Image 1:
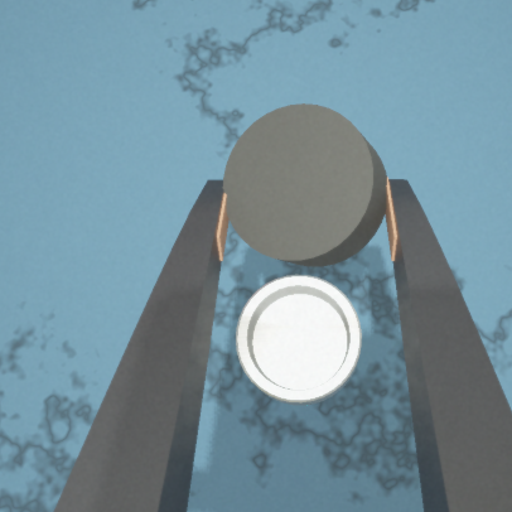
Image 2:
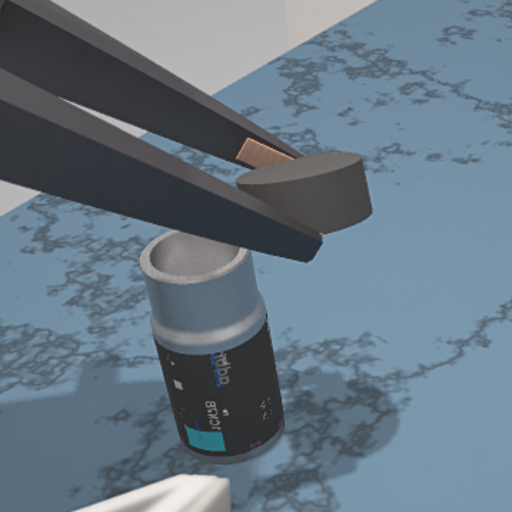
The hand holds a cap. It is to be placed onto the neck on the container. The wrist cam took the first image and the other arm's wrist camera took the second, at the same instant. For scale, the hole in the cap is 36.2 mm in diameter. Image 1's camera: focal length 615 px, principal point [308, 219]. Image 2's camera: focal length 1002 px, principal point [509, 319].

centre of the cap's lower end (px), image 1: [317, 194]
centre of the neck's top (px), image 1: [298, 336]
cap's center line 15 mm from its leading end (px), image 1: [299, 183]
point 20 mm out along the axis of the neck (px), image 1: [296, 330]
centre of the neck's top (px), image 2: [195, 251]
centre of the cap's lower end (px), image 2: [311, 223]
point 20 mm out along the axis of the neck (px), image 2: [183, 196]
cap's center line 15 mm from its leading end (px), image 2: [301, 177]
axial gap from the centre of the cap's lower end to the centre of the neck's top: 9 mm
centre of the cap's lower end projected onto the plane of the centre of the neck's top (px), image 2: [314, 246]
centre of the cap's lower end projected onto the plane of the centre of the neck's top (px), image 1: [317, 203]
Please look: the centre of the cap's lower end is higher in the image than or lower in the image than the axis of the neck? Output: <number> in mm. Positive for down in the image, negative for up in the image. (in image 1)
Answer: -38
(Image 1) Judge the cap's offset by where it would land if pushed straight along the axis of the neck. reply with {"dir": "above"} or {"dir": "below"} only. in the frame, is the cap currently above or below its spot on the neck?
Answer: {"dir": "above"}
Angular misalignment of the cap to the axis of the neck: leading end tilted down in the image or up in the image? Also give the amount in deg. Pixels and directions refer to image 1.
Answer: up, 5.1 degrees
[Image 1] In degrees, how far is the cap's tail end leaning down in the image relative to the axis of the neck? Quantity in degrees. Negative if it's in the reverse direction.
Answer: 5.1
